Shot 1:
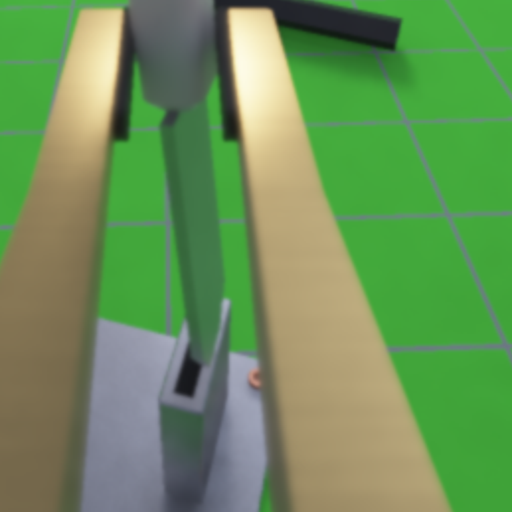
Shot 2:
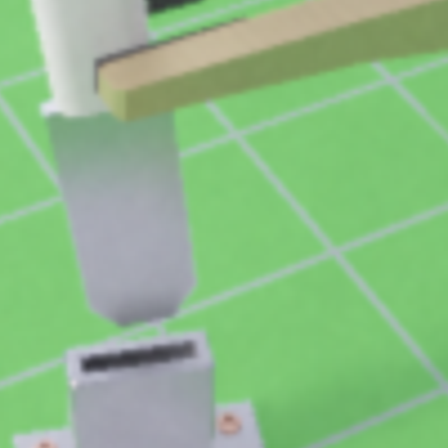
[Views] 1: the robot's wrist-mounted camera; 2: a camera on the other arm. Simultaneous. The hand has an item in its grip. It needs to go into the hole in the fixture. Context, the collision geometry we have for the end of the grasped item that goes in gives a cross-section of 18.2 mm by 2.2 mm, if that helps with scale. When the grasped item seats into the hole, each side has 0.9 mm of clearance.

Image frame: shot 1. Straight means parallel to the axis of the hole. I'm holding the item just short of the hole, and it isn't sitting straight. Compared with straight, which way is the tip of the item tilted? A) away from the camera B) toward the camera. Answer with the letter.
B
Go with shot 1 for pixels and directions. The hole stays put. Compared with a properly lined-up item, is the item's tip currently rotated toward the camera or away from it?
The tip is rotated 7° toward the camera.
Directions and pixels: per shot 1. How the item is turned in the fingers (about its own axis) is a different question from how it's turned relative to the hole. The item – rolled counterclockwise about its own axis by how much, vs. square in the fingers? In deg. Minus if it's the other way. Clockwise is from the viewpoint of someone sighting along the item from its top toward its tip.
-16
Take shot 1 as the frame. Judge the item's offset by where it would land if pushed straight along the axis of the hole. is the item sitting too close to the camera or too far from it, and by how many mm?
too close to the camera, 2.9 mm
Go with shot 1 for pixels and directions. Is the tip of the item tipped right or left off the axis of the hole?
Right
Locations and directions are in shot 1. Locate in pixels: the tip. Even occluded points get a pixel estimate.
(212, 346)
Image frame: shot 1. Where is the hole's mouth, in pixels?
(197, 347)
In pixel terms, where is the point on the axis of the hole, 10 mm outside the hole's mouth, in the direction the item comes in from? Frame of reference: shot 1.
(196, 316)
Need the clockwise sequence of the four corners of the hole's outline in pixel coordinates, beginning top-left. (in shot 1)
(200, 301), (218, 306), (193, 398), (172, 392)
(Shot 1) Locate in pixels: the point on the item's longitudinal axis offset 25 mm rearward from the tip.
(200, 246)
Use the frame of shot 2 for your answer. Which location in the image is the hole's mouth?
(139, 356)
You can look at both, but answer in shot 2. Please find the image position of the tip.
(146, 319)
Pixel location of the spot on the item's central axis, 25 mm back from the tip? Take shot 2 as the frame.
(130, 229)
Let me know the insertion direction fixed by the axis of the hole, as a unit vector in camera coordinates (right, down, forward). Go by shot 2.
[0.03, 0.69, 0.72]
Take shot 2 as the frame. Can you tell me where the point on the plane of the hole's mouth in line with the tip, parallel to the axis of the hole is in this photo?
(147, 339)
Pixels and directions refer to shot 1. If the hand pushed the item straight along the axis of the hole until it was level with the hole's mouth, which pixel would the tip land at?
(212, 361)
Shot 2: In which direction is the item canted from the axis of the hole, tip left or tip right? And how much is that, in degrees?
5° right
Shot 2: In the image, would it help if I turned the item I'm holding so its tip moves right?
No
